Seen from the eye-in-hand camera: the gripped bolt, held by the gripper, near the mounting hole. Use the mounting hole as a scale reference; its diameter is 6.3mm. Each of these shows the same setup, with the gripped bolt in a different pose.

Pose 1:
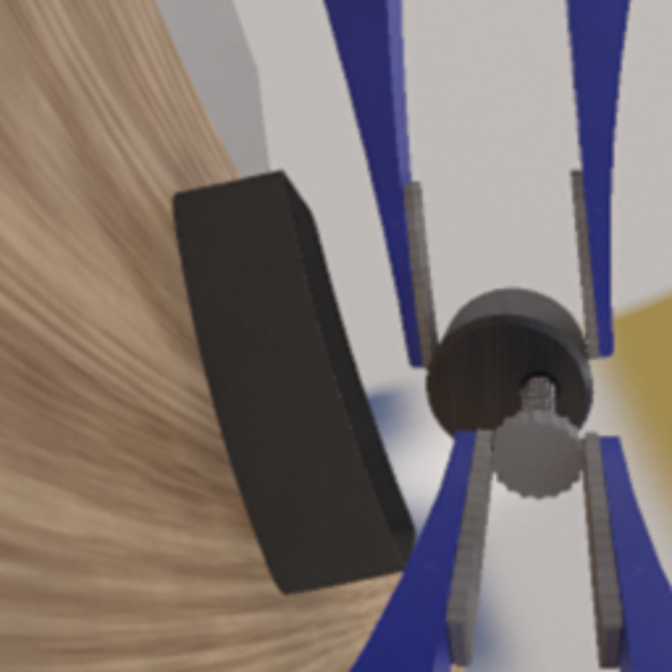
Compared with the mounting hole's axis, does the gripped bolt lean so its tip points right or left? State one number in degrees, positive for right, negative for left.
0.0
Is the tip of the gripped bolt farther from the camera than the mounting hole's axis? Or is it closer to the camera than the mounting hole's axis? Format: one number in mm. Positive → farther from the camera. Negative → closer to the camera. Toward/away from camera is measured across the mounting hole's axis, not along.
0.0
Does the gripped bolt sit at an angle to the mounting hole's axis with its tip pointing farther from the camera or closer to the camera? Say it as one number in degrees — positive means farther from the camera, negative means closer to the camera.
-0.3

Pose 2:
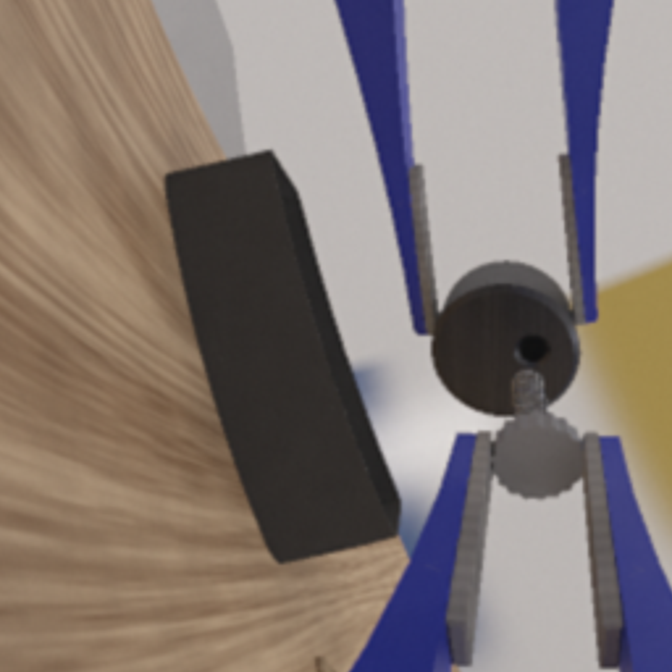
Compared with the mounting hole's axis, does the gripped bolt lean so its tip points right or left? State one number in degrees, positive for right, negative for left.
-2.2
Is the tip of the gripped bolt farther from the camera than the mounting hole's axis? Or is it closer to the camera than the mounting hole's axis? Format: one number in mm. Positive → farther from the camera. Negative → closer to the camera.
-0.1
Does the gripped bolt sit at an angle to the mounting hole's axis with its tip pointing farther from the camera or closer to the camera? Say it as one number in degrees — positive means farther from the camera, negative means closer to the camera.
-2.4
